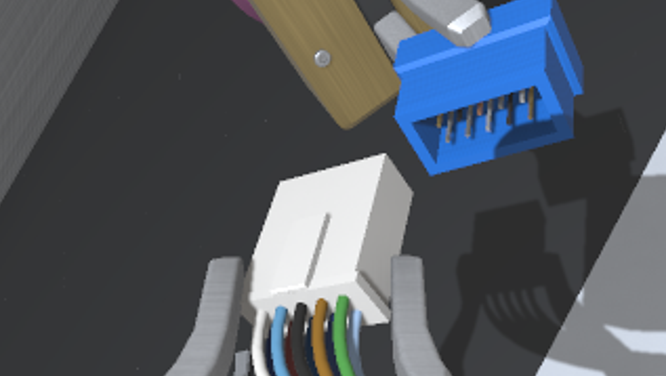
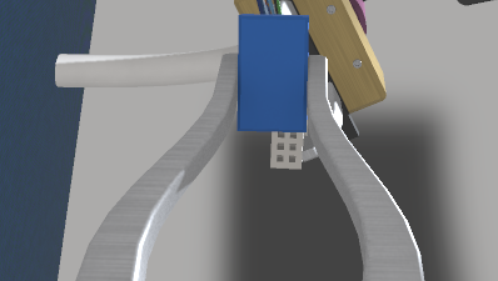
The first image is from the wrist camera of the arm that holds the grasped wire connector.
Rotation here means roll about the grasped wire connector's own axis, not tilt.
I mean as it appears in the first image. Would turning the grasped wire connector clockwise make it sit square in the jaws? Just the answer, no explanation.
Yes
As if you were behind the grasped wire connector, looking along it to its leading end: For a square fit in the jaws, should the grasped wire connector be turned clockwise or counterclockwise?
Clockwise
